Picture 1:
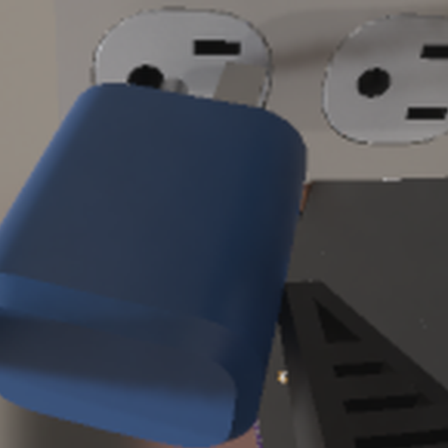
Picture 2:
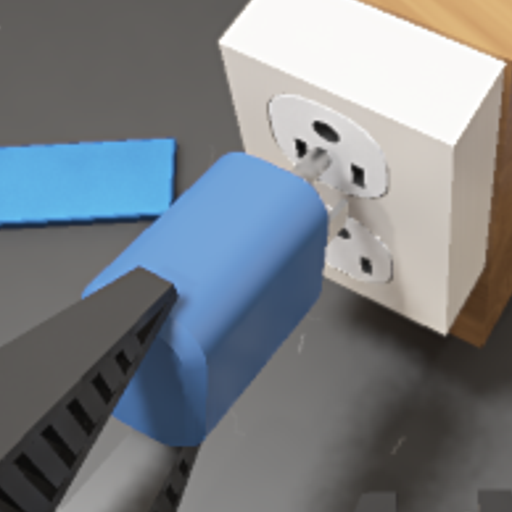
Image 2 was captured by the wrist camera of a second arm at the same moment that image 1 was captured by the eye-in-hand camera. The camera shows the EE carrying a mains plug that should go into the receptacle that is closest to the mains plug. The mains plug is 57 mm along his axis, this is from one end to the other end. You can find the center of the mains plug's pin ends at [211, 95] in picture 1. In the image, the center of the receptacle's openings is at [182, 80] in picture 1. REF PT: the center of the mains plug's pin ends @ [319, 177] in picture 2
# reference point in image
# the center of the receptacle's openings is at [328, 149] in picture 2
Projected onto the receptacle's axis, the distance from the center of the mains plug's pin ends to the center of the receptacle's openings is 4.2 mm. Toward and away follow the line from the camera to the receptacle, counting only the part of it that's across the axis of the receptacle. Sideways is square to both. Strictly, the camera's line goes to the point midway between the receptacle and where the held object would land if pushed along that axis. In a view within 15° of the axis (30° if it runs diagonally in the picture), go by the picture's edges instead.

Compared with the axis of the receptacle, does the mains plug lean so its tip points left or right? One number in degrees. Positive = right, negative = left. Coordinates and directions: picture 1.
16.6
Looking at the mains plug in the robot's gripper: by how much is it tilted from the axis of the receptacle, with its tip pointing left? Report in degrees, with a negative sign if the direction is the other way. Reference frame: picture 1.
-16.6
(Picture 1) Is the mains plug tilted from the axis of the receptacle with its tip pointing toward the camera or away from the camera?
Away
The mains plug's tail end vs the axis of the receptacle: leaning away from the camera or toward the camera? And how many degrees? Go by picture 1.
Toward, 2.6°
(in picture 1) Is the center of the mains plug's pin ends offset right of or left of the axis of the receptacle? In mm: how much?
Right, 4.3 mm
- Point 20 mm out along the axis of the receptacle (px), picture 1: [189, 158]
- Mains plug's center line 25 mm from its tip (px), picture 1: [172, 196]
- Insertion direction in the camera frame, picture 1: [-0.11, -0.54, 0.84]
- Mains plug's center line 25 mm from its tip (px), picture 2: [247, 256]
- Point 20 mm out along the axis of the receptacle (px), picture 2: [272, 229]
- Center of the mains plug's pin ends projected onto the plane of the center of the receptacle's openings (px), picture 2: [330, 161]
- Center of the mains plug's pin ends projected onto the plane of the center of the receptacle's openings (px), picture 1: [209, 80]
